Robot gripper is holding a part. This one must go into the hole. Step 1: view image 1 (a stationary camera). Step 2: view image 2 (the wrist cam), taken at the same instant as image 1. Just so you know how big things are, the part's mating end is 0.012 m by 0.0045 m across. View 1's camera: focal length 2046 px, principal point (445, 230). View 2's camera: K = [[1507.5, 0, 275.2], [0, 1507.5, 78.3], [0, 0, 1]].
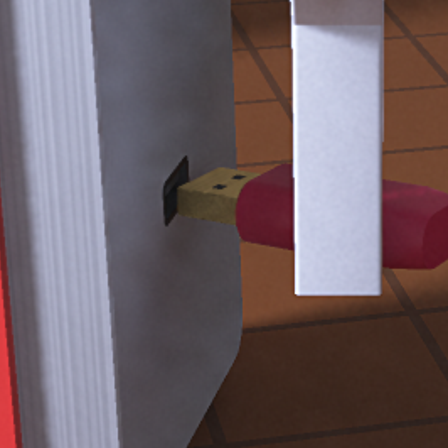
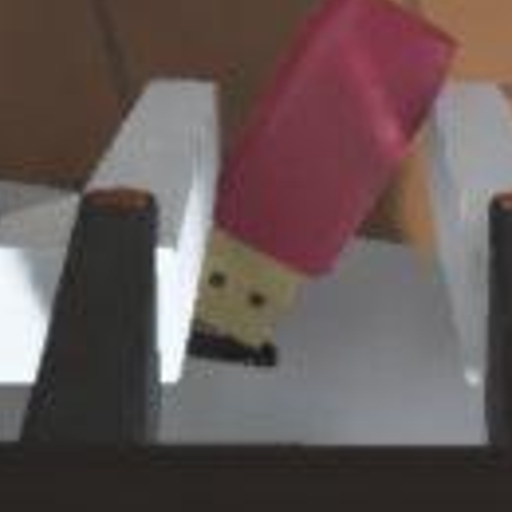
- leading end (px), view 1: (198, 190)
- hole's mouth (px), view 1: (176, 190)
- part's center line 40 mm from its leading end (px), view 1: (425, 229)
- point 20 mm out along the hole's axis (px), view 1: (302, 197)
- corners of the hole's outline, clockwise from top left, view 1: (186, 160), (187, 191), (166, 220), (164, 189)
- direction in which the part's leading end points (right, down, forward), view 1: [-0.89, -0.15, 0.44]
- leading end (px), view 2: (215, 320)
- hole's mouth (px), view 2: (217, 347)
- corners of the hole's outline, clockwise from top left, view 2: (166, 330), (269, 346), (269, 365), (164, 348)
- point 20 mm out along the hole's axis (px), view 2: (246, 192)
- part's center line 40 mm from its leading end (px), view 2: (385, 38)
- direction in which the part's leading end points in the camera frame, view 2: [-0.49, 0.83, 0.25]
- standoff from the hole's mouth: 3.4 mm
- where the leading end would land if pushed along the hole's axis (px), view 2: (210, 345)
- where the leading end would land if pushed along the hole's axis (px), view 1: (177, 189)
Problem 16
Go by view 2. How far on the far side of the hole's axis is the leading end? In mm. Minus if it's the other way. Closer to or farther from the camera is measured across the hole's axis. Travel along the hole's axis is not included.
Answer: 0.1
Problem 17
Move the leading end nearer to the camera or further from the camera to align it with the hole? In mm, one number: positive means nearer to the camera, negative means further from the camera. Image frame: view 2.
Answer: 0.1
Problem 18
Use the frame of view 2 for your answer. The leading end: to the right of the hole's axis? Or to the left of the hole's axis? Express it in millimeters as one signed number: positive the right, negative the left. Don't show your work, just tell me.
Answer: -0.9
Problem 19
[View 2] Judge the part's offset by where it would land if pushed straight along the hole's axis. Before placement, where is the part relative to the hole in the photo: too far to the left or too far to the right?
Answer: It's too far to the left.
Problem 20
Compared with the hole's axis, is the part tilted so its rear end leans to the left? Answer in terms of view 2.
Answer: no
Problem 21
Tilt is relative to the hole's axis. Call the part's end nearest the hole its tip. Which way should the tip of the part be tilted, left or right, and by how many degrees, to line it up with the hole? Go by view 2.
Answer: Right, 19 degrees
